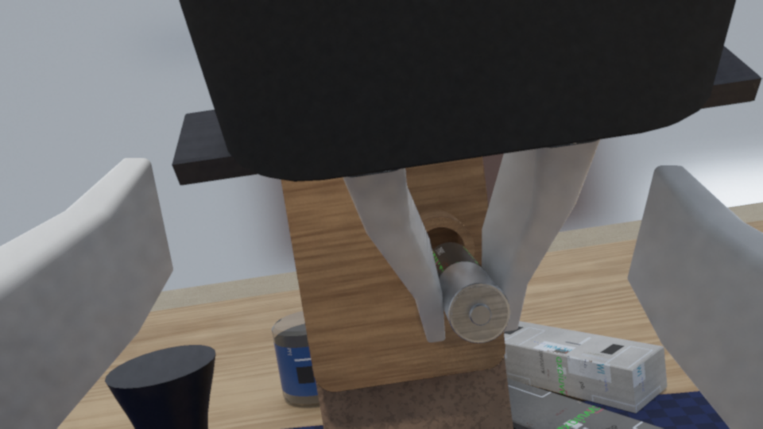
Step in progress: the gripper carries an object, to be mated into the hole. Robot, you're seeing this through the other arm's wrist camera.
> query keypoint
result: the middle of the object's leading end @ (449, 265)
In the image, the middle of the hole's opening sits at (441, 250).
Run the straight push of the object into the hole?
Yes. It's lined up and straight, so push it straight in.

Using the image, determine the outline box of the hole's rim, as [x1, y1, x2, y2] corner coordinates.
[417, 227, 465, 274]

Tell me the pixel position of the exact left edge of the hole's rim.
(417, 250)

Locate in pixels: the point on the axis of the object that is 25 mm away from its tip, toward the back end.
(462, 285)

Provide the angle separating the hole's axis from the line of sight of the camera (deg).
13

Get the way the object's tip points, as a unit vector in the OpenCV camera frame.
[-0.03, -0.14, 0.99]

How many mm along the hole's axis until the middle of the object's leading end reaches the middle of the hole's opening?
Hard to tell when looking along the axis: probably 15 to 37 mm. A side view would settle it.

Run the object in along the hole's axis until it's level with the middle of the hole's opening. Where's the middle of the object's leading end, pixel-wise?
(440, 250)

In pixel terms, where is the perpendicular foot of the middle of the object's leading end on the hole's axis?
(450, 265)
